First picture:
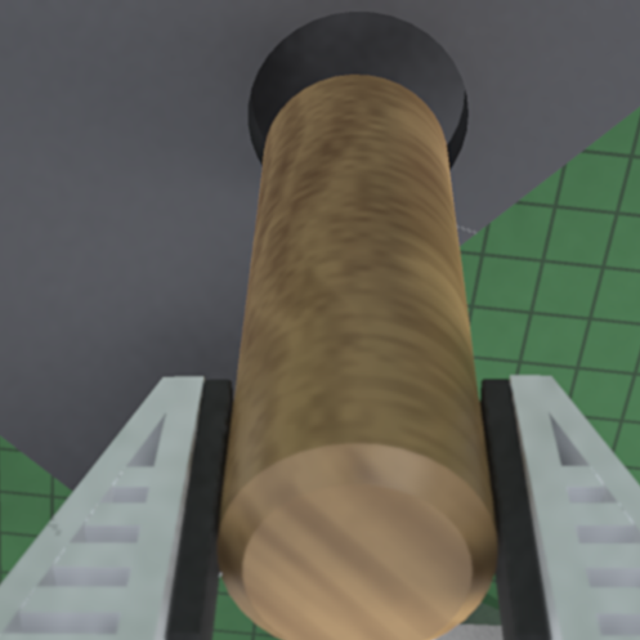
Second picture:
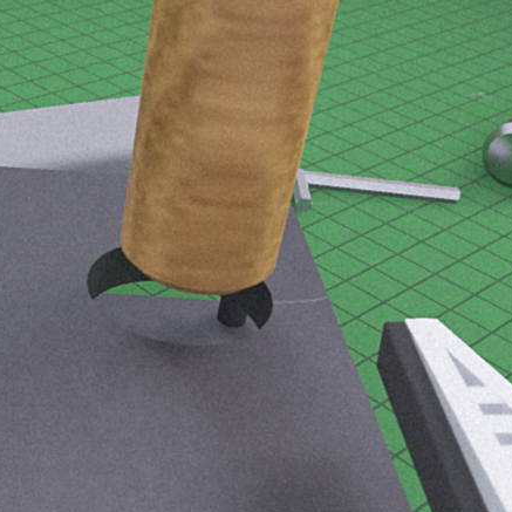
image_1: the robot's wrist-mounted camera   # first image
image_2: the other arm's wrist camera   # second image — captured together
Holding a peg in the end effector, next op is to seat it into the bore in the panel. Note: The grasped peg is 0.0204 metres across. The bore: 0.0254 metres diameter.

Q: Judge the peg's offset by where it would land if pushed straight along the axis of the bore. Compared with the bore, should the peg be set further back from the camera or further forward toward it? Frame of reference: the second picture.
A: Further back
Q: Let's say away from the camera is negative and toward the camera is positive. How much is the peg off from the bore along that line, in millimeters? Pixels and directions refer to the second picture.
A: +1.1 mm
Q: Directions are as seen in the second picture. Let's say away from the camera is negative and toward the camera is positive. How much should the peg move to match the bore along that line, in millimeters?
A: -1.1 mm
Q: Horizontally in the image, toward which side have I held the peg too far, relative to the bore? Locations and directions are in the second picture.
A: The right.
